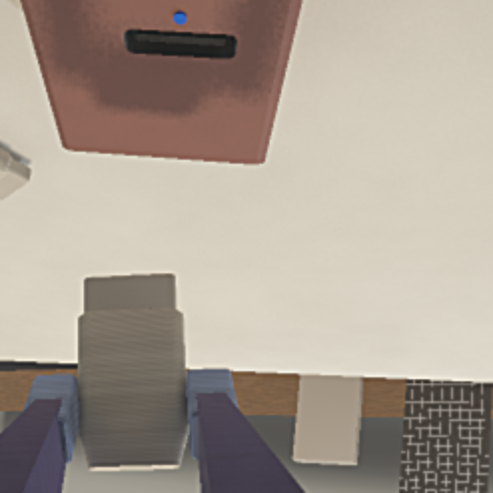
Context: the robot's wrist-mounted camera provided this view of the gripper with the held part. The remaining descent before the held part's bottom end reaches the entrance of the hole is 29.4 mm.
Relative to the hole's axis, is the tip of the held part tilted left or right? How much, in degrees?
Left, 8°
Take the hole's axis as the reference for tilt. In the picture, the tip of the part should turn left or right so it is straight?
right
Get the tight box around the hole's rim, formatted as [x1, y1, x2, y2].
[122, 28, 238, 59]
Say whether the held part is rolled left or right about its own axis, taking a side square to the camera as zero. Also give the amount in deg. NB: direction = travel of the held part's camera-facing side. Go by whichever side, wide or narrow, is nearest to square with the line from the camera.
Left, 4°
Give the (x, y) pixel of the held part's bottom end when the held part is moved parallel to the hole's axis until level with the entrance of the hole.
[148, 138]
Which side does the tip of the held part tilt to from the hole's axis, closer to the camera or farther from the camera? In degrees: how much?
Farther, 2°
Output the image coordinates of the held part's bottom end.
[129, 279]
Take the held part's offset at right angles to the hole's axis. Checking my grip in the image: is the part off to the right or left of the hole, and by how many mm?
Left, 3.3 mm
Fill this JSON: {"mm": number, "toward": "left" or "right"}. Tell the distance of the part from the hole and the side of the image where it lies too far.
{"mm": 3.3, "toward": "left"}
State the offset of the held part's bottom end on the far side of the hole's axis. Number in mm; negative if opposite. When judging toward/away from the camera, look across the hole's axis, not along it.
24.7
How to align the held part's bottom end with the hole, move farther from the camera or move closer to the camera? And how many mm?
Closer, 24.7 mm
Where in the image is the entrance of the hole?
[180, 44]
